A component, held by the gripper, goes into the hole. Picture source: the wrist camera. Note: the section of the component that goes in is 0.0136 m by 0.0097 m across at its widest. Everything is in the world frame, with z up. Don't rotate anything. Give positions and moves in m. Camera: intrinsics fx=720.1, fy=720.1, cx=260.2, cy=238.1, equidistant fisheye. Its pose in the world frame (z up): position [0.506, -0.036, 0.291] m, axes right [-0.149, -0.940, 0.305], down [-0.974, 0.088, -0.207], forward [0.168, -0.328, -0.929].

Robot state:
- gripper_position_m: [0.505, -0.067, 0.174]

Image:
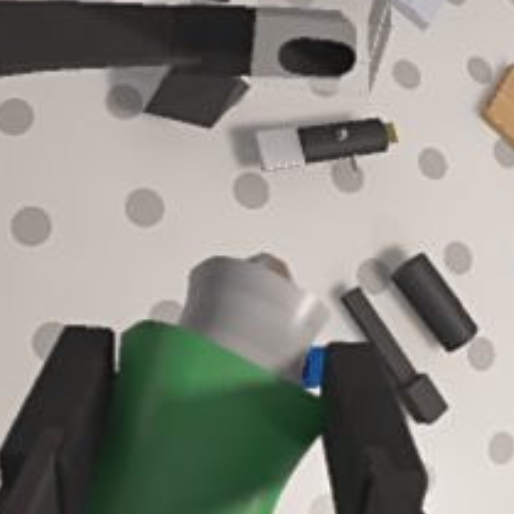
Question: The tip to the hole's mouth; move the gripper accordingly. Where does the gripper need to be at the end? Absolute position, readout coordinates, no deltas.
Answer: [0.544, -0.083, 0.173]
